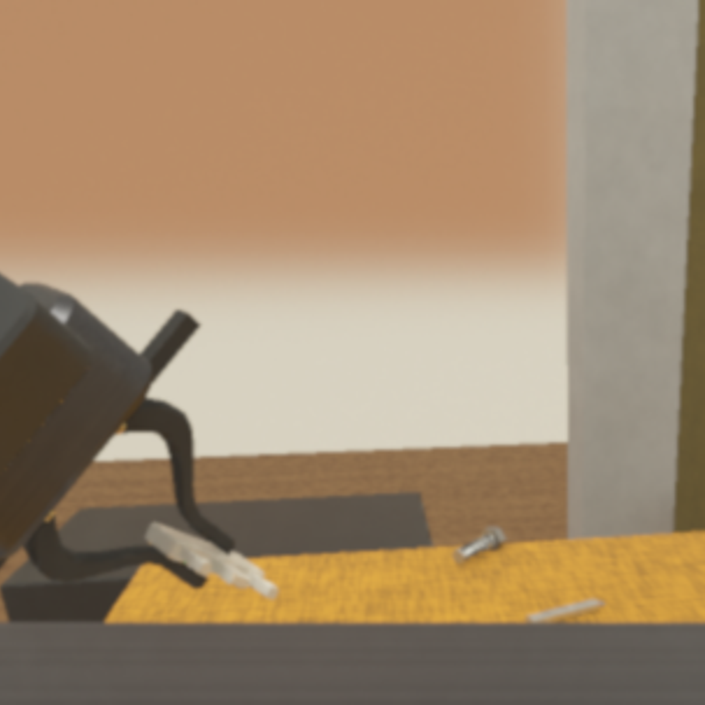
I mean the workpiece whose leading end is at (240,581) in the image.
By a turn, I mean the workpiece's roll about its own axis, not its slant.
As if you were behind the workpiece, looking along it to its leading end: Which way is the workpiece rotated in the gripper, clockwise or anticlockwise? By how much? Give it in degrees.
15° clockwise
